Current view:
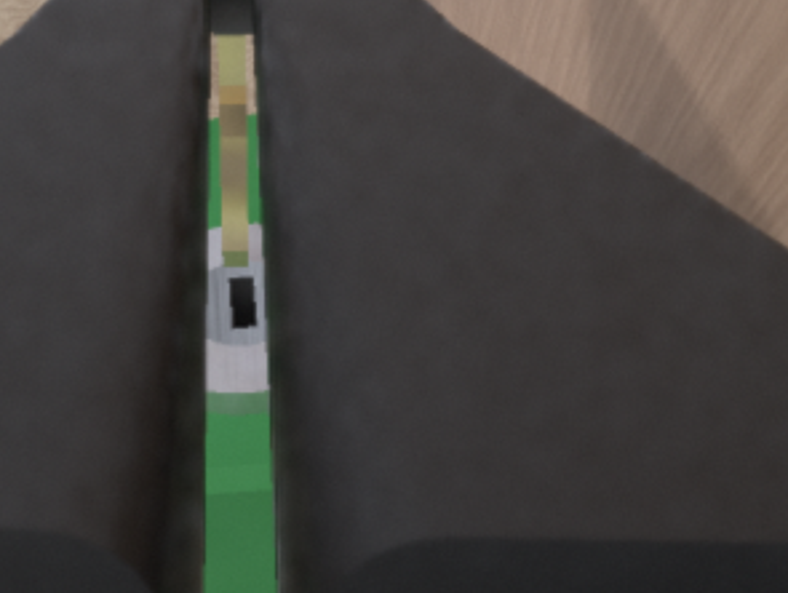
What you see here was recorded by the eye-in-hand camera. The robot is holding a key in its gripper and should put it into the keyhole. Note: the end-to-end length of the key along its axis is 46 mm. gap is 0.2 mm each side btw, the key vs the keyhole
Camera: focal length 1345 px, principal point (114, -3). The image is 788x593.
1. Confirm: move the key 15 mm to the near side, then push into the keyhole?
Not yet. That move goes the wrong way. Tilt the key's back end 6° left and 9° to the near side, pivoting on its tip. Move the key 15 mm to the far side. Then slide it straight in.

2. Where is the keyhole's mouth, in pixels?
(242, 302)

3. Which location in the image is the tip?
(235, 260)

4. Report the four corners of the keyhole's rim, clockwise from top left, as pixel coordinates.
(228, 278), (253, 276), (257, 327), (231, 329)

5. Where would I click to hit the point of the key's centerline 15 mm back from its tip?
(233, 129)

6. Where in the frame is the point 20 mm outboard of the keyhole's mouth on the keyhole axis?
(224, 170)

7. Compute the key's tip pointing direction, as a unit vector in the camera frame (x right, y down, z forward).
[0.05, 0.93, 0.37]

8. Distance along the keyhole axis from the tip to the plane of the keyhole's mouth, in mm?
20 mm

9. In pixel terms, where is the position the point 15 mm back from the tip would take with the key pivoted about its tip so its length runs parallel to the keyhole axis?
(218, 143)

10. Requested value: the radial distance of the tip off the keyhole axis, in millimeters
15
